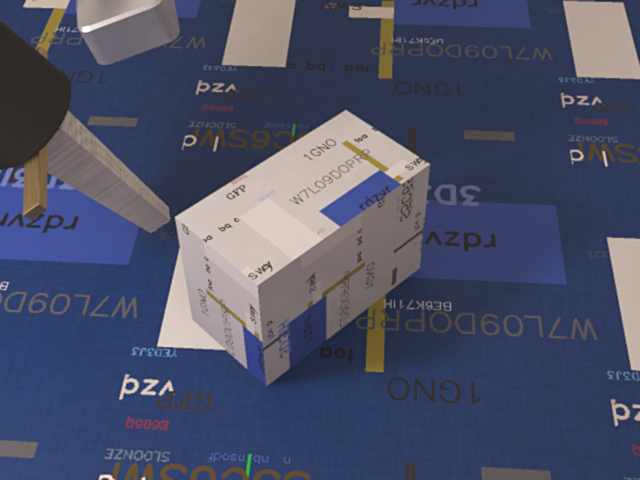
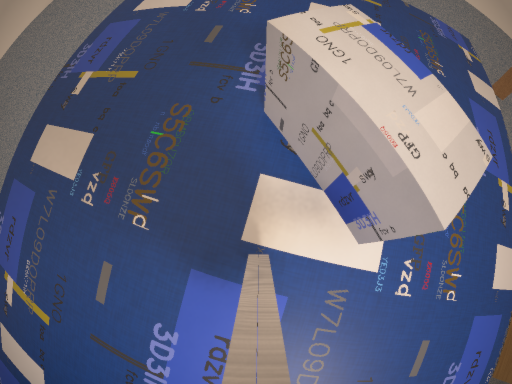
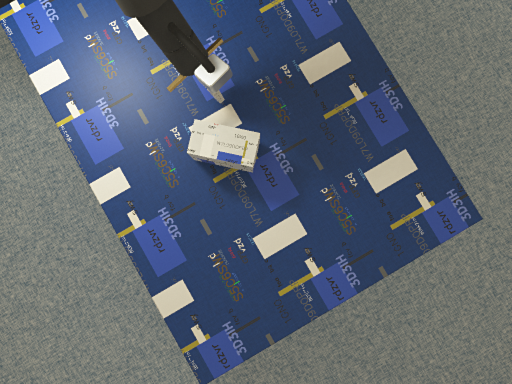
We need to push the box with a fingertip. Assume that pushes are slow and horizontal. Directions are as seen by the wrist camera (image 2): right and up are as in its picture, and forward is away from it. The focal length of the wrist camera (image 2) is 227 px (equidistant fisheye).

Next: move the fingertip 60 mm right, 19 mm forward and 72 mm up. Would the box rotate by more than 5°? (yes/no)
no

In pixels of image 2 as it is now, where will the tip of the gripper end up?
(347, 143)

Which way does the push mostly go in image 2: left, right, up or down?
up

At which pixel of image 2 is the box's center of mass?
(364, 123)

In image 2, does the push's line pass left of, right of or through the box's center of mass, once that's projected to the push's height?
Through it

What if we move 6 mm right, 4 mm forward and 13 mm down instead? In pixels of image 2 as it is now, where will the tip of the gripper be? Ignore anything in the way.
(268, 281)
